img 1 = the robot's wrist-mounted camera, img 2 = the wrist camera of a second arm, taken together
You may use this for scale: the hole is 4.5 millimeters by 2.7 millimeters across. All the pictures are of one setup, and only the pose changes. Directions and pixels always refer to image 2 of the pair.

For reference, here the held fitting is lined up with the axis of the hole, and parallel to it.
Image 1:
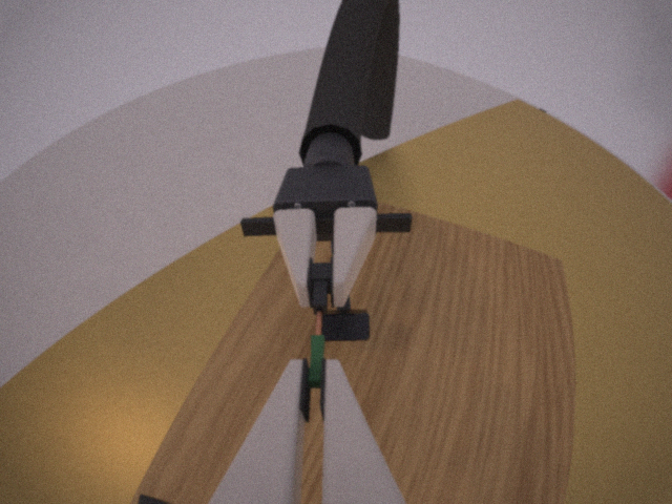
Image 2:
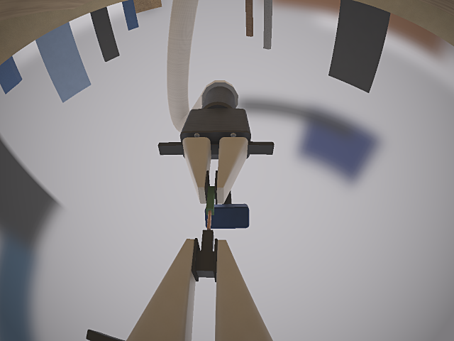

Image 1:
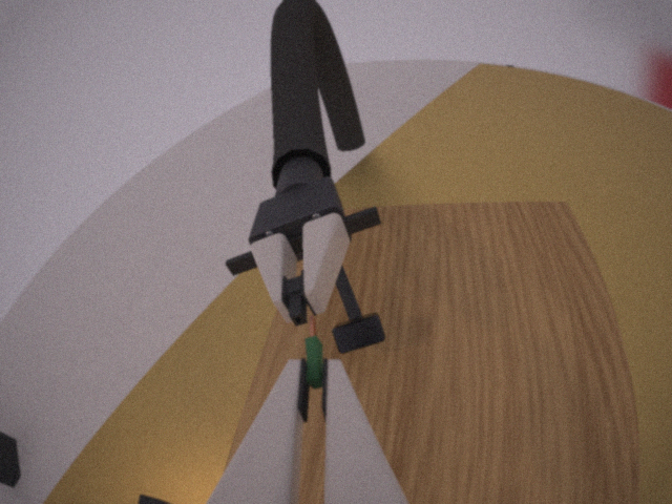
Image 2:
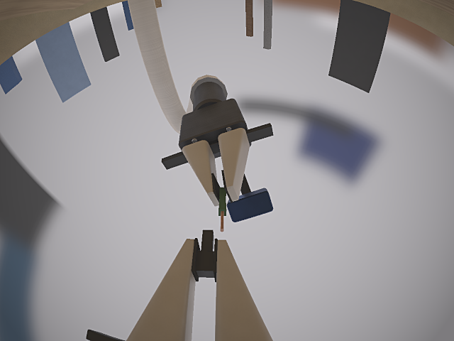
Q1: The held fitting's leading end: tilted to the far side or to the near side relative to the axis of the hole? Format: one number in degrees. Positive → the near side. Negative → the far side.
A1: 0
